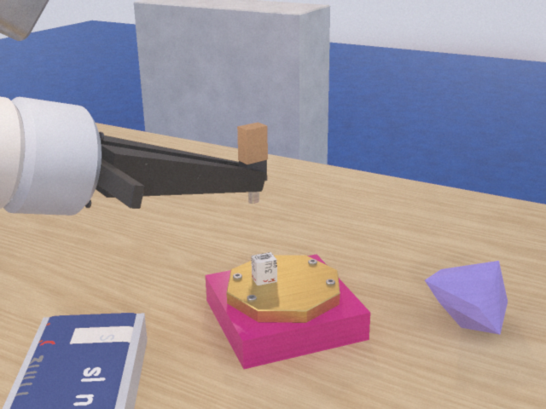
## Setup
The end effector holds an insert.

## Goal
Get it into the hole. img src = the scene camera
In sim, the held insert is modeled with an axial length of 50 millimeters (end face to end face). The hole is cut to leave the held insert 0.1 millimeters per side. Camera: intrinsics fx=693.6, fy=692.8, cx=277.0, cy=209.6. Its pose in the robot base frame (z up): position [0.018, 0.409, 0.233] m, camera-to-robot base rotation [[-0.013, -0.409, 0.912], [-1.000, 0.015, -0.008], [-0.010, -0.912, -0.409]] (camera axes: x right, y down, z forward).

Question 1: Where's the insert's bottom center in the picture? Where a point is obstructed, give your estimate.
[253, 201]

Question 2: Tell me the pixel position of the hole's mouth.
[263, 257]

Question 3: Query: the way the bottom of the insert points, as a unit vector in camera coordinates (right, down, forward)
[0.00, 0.92, 0.40]

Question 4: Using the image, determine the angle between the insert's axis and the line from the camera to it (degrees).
67.4

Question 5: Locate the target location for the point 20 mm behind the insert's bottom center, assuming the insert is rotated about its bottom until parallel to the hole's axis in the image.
[253, 172]

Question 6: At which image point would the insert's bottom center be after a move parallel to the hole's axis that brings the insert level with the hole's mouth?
[254, 223]

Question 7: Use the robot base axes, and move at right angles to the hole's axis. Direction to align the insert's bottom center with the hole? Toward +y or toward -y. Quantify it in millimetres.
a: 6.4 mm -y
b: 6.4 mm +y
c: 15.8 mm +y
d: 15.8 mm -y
a

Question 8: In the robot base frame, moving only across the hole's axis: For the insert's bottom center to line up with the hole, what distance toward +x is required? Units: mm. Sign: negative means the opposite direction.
-46.5

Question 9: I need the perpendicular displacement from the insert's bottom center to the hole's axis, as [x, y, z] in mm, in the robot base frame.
[-46.5, -6.4, 0.0]

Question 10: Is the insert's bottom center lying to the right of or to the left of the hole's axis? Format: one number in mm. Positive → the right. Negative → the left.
-5.4

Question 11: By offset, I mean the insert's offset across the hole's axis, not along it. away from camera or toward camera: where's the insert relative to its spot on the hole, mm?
away from camera, 46.7 mm

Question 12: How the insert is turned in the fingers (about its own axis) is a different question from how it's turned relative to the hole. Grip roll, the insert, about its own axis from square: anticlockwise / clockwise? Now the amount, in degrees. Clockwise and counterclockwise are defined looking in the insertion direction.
Unclear from this view: somewhere between 6.0° clockwise and 33.0° anticlockwise. A closer look or another angle would help.

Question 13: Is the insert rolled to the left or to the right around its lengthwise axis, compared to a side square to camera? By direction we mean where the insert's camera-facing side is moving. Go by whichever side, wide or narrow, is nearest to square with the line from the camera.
Right

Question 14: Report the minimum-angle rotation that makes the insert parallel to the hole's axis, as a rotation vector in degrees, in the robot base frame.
[0, -1, 0]

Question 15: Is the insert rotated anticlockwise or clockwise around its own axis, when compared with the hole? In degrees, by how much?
Unclear from this view: somewhere between 10.0° anticlockwise and 49.0° anticlockwise. I'd look again from closer, or from another side.
